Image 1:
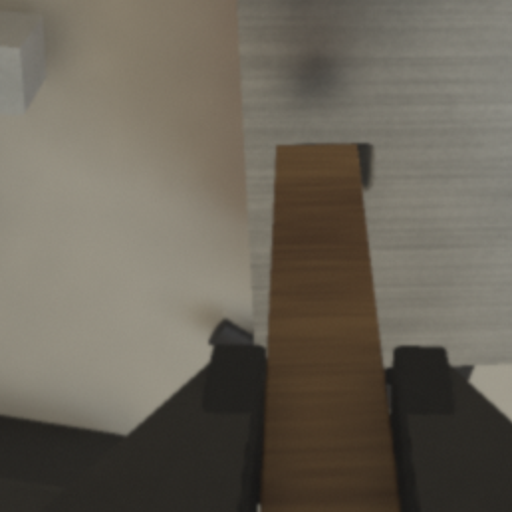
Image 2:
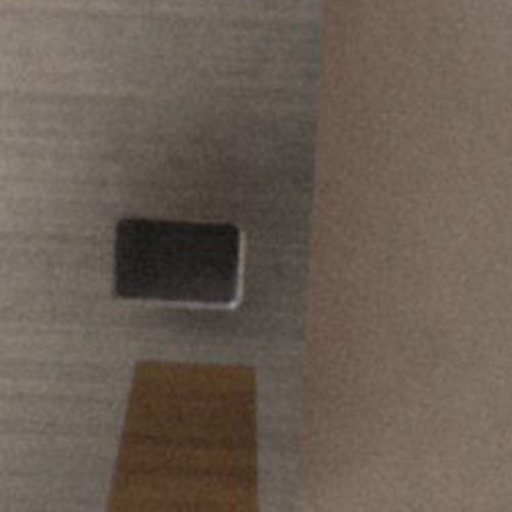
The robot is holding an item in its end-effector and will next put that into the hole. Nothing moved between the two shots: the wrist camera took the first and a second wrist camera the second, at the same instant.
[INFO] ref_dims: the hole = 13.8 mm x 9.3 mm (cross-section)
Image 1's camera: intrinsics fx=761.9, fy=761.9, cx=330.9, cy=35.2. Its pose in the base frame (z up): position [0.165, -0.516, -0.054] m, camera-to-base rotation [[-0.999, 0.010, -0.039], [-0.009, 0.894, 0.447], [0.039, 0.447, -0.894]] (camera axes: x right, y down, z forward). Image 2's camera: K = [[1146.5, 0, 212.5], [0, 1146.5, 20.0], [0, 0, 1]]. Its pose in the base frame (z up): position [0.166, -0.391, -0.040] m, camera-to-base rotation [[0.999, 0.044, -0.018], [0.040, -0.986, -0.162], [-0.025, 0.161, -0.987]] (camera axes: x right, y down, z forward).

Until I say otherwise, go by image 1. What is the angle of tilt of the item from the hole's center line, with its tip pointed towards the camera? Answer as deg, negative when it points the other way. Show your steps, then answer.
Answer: If it were straight, the item would be seen about 36° from end-on
It's seen about 36° from end-on
Its tail end leans 36 - 36 = 0°
Answer: 0

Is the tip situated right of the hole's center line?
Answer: No

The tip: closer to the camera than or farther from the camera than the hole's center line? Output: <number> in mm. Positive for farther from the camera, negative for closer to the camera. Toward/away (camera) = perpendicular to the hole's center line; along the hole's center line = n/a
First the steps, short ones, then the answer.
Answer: Image 1: tip at [316, 165], hole at [331, 167]
Image 2: tip at [193, 398], hole at [176, 262]
Let g be the gap along the axis, d the offset away from image 1's camera, and s the offset to the right in image 1
s ≈ -2.3 mm
In image 1 it looks -0.5 mm out along the axis: 0.59 g + 0.8 d + 0.01 s = -0.5
In image 2 it looks 13.0 mm out along the axis: 0.37 g - 0.92 d + 0.14 s = 13.0
Solving: g = 12.2 mm, d = -9.6 mm
Answer: -9.6
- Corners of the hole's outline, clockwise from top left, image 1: [290, 145], [372, 144], [370, 189], [291, 190]
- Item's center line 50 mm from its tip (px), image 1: [328, 489]
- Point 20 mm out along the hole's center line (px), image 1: [336, 249]
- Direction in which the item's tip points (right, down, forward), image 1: [-0.04, -0.45, 0.89]
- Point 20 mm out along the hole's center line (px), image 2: [164, 342]
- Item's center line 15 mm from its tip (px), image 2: [186, 480]
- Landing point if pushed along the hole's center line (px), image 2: [198, 345]
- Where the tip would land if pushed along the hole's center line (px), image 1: [314, 121]

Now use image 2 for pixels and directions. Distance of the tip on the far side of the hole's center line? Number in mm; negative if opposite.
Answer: 9.3

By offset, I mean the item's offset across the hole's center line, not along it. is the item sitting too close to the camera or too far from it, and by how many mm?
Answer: too far from the camera, 9.3 mm
